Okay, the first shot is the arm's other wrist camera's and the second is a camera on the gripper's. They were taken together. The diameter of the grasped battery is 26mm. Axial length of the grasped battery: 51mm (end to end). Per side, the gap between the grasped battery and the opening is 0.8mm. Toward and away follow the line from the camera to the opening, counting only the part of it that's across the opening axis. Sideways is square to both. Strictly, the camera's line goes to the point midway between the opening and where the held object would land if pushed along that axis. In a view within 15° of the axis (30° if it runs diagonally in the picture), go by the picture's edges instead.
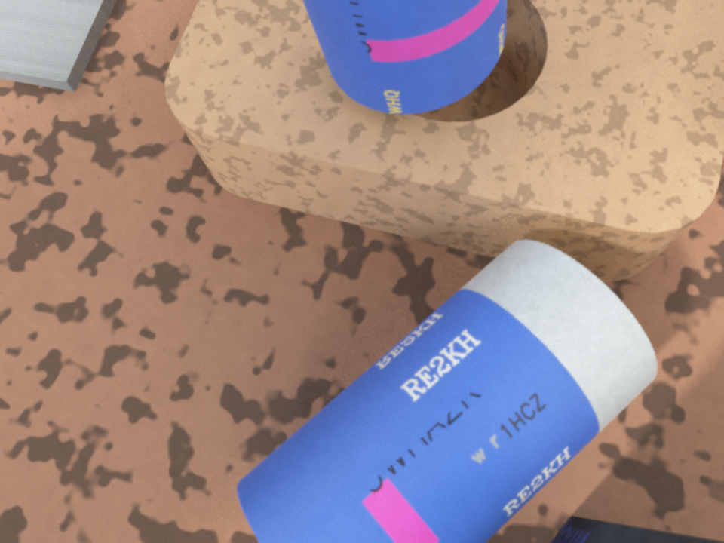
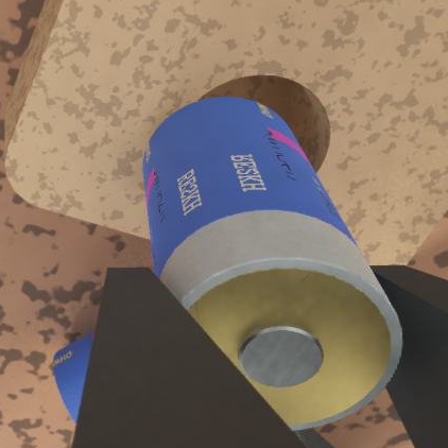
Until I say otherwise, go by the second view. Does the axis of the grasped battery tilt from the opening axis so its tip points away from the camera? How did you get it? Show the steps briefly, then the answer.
Tip at [218, 164]
50 mm back along its center line: [278, 351]
If it were straight, that would be at [332, 360]
The difference has a component of 27.6 px toward the camera
At about 6.59 px/mm, that's 27.6 / 6.59 = 4.2 mm
Its back end leans asin(4.2 / 50) = 5° that way, so its tip points away from the camera
So: Yes
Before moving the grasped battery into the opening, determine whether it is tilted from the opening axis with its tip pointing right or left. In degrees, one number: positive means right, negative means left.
5
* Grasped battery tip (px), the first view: [413, 38]
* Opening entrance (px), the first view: [453, 42]
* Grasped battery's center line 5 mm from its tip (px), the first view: [409, 13]
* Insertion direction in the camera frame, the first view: [0.07, 0.33, 0.94]
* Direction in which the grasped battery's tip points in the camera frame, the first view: [0.19, 0.33, 0.92]
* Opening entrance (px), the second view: [249, 147]
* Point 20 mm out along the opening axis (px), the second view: [288, 203]
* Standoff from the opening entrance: 3.5 mm
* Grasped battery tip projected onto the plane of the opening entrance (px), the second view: [213, 155]
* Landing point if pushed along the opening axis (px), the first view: [413, 54]
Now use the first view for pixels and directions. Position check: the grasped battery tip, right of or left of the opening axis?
Left
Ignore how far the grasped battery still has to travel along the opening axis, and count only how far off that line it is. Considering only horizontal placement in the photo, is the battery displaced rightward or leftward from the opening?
It's displaced leftward.
